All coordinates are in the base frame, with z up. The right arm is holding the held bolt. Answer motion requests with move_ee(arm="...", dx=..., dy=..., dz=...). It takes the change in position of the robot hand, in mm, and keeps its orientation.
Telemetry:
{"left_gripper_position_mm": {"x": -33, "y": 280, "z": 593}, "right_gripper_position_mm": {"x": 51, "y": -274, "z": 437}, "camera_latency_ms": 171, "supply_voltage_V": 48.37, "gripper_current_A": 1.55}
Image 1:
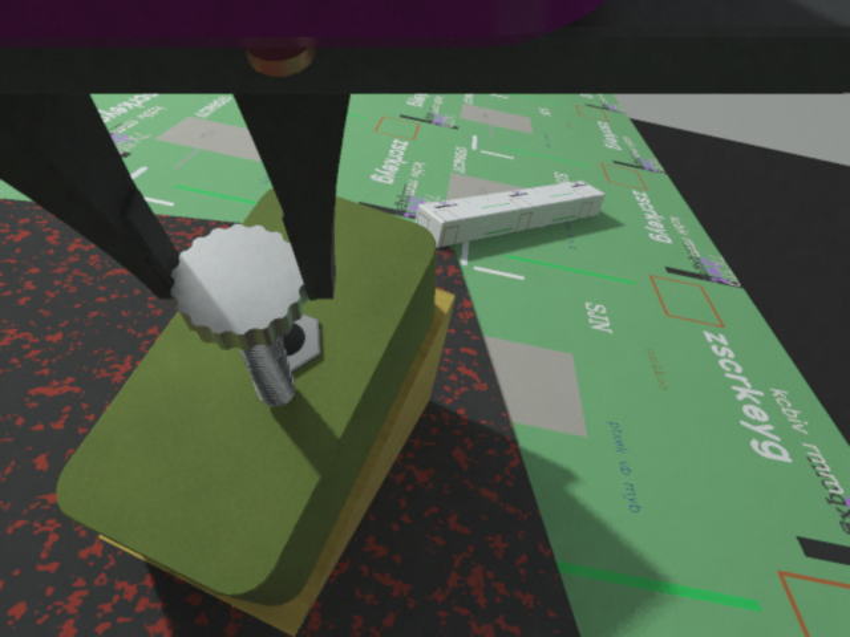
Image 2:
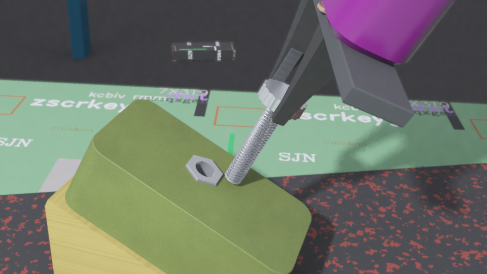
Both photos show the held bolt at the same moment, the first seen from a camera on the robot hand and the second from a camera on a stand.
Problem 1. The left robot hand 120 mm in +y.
move_ee(arm="left", dx=0, dy=120, dz=0)
